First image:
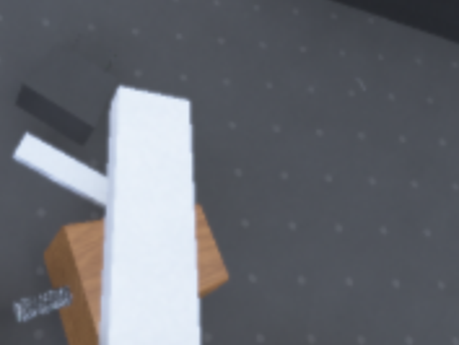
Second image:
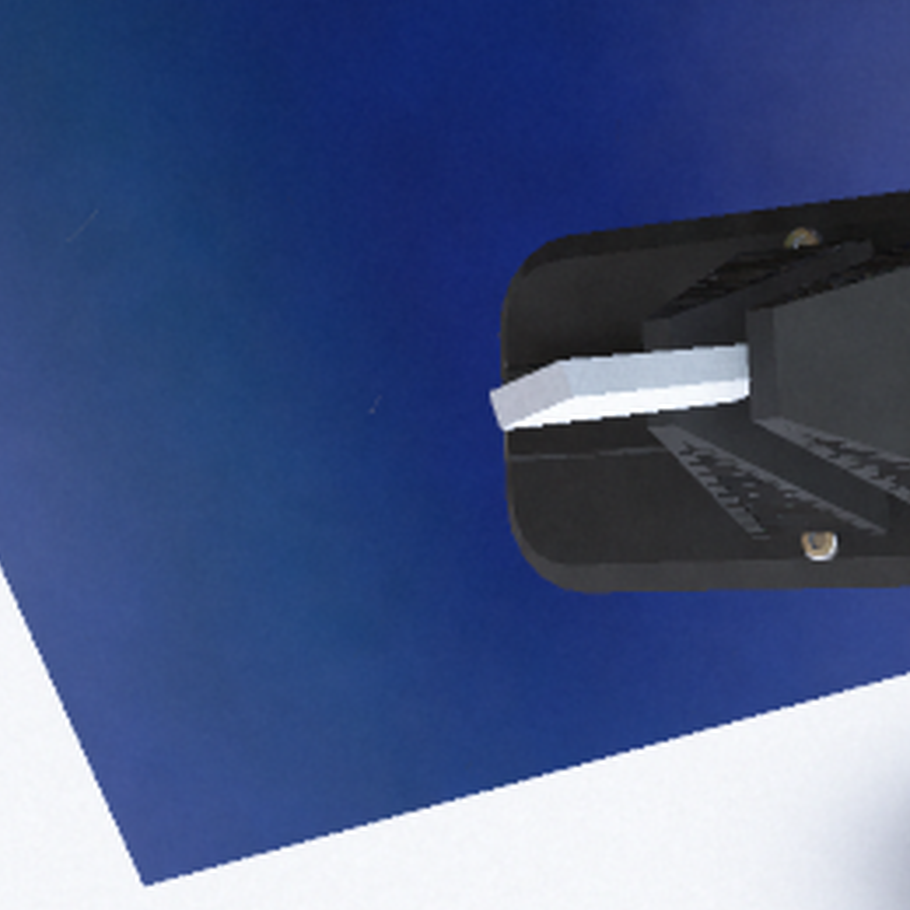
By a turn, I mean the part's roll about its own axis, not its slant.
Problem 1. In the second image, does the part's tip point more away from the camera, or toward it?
toward

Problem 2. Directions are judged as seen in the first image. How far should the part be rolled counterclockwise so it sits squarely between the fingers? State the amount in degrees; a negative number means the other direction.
16

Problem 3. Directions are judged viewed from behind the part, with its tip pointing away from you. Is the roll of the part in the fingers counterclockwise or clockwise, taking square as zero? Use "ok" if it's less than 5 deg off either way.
clockwise
